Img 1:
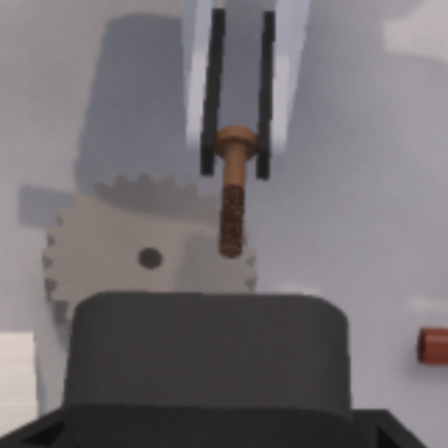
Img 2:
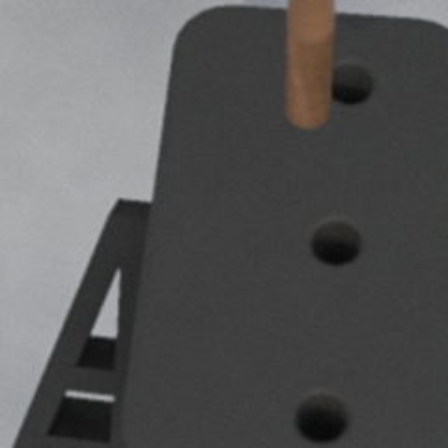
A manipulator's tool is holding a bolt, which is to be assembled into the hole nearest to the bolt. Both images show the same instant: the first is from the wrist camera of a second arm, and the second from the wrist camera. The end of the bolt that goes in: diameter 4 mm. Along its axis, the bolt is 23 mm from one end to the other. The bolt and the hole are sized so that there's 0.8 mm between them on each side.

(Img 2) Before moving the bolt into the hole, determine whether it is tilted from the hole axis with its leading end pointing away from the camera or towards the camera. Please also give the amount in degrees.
0°
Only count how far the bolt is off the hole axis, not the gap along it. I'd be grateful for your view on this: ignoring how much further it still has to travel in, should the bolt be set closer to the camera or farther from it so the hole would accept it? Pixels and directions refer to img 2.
closer
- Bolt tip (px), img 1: [230, 252]
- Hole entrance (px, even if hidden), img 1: [249, 377]
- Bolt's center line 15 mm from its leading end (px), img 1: [234, 176]
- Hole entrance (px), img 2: [336, 241]
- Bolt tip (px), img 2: [307, 110]
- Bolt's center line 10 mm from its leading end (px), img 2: [310, 40]
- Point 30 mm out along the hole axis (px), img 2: [351, 69]
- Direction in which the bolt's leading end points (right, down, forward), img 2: [0.00, 0.31, 0.95]
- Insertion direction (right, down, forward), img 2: [0.00, 0.31, 0.95]
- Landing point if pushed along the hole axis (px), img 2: [303, 231]
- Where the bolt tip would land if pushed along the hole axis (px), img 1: [225, 379]
